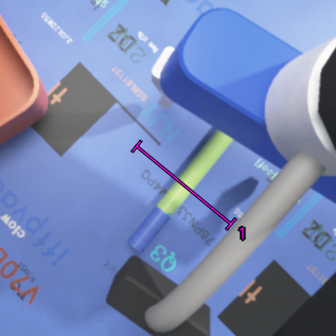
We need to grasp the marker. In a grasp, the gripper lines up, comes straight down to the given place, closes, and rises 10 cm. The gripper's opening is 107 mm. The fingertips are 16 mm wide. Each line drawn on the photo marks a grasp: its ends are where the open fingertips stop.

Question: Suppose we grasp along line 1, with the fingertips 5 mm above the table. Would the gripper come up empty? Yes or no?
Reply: No
